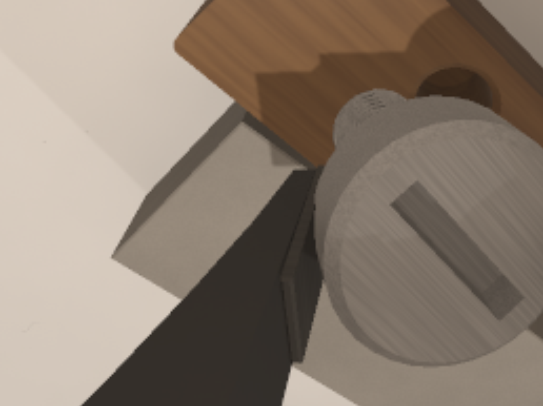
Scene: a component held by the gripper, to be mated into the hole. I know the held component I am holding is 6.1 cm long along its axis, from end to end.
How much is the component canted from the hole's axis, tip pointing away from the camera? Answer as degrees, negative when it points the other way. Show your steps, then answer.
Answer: Tip at [375, 130]
50 mm back along its center line: [438, 222]
If it were straight, that would be at [364, 292]
The difference has a component of 54.1 px towards the camera
At about 5.02 px/mm, that's 54.1 / 5.02 = 10.8 mm
Its back end leans asin(10.8 / 50) = 12° that way, so its tip points away from the camera
Final answer: 12

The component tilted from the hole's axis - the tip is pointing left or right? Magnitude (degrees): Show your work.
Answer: Tip at [375, 130]
50 mm back along its center line: [438, 222]
If it were straight, that would be at [364, 292]
The difference has a component of 77.8 px right
At about 6.39 px/mm, that's 77.8 / 6.39 = 12.2 mm
Its back end leans asin(12.2 / 50) = 14° that way, so its tip points left
Final answer: Left, 14°

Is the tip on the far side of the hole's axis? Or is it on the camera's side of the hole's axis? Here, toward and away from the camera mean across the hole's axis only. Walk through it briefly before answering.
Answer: Tip at [375, 130], hole at [454, 106]
Gap along the axis ≈ 20.3 mm
Pushed straight in, it lands at [378, 89]
Its miss has a component of 19.8 px towards the camera
Scale that way ≈ 3.49 px/mm
Offset = 19.8 / 3.49 = 5.7 mm
Final answer: Camera's side

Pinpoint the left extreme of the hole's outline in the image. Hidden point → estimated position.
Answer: [414, 108]

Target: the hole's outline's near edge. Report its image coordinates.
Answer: [453, 70]

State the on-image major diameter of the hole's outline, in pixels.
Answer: 79 px

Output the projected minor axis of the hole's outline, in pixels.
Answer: 69 px

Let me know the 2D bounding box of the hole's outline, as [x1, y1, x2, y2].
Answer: [415, 71, 493, 140]

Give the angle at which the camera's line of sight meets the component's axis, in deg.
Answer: 20°

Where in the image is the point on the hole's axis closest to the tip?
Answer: [460, 148]

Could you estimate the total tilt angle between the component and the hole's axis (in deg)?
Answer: 19°
